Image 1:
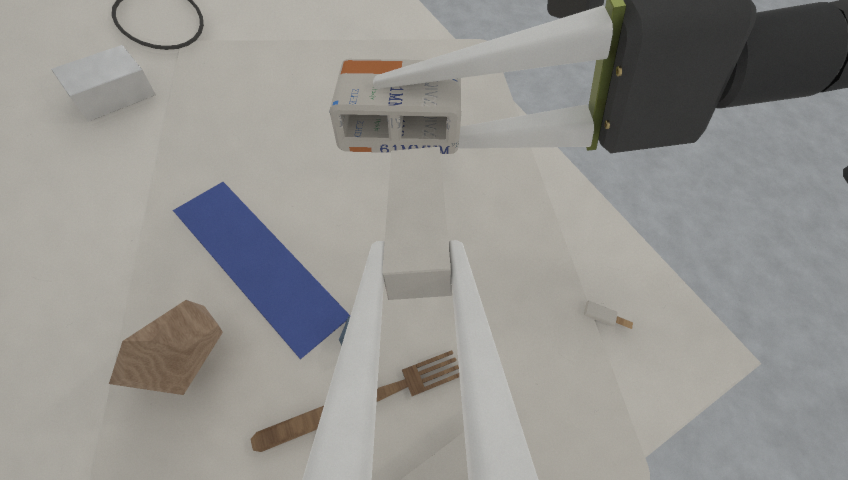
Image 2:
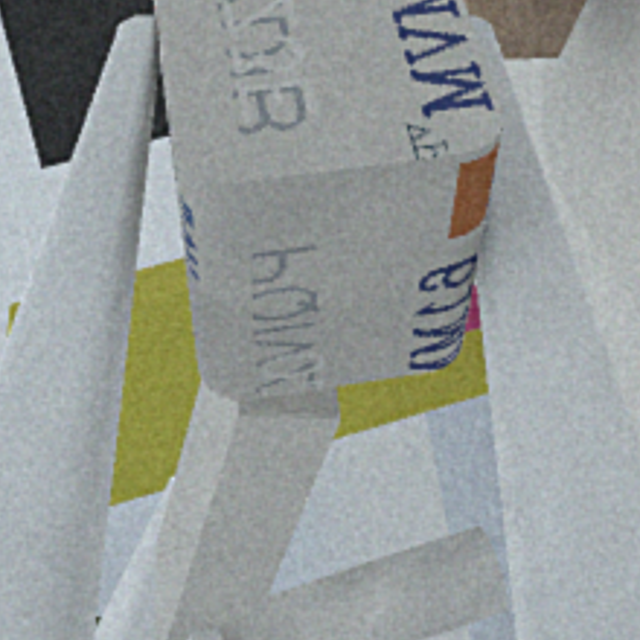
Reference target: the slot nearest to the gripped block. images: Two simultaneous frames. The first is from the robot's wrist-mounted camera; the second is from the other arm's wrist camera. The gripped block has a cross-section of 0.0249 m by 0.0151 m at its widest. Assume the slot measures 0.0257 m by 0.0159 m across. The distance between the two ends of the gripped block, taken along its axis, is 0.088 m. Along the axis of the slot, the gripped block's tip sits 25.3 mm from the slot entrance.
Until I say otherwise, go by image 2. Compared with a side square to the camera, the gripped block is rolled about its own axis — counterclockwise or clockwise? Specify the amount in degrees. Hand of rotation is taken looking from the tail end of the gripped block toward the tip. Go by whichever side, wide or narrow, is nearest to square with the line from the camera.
20.1° clockwise
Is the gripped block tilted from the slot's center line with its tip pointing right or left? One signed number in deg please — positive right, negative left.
+11.8
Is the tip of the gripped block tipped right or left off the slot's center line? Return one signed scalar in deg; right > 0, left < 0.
+11.8
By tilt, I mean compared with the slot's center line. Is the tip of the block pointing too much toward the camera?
No
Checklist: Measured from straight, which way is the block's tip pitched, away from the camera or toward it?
The tip is pitched 5.4° away from the camera.
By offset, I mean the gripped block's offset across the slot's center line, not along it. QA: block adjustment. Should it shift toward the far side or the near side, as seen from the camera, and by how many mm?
Near side, 2 mm
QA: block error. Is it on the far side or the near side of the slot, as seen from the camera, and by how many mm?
Far side, 2 mm
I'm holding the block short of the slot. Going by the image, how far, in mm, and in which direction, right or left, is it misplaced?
1 mm, left
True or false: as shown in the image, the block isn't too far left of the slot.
False
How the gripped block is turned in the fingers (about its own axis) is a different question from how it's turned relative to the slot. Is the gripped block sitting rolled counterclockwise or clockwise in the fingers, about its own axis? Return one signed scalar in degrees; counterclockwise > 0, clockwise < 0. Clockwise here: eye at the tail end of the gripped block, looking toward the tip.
+4.9
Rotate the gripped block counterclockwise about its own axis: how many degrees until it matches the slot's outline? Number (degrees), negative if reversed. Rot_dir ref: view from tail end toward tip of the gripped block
-4.9
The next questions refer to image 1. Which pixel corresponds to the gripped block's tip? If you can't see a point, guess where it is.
(416, 160)
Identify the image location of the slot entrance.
(423, 129)
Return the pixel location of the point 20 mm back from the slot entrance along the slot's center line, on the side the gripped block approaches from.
(421, 154)
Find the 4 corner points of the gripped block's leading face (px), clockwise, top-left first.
(392, 151), (438, 147), (440, 170), (395, 174)
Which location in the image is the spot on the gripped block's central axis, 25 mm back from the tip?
(417, 188)
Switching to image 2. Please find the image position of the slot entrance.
(289, 260)
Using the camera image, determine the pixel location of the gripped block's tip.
(283, 343)
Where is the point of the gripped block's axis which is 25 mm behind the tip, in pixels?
(253, 433)
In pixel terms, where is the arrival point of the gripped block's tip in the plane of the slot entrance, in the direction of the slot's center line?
(283, 246)
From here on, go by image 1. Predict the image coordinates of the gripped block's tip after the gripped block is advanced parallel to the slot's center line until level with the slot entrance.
(419, 128)
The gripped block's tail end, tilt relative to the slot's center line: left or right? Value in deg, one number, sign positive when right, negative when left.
+2.7
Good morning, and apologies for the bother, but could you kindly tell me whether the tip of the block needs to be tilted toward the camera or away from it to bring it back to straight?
Toward
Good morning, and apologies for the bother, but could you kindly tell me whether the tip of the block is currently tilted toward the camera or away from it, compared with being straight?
Away
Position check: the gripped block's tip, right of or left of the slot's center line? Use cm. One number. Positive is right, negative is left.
-0.2
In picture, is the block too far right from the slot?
No
